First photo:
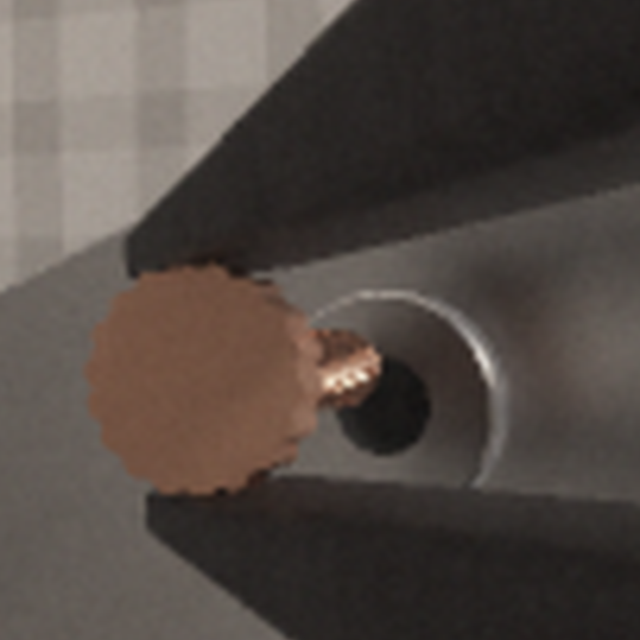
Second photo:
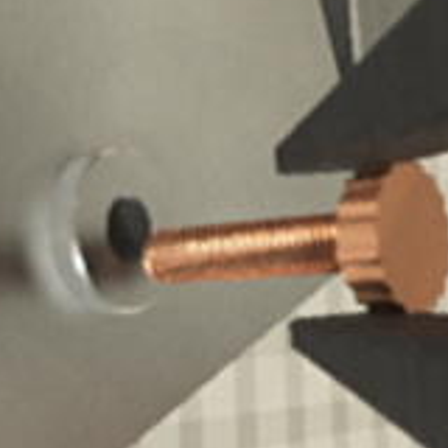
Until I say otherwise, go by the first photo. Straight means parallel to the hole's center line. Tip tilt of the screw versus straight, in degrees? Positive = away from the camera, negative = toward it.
+2°
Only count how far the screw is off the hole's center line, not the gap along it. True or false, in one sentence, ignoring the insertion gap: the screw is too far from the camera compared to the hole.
True, it is too far from the camera.
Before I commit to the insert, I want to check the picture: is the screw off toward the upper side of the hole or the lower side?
It's off toward the upper side in the picture.
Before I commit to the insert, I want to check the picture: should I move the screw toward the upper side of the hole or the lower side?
Move it toward the lower side in the picture.
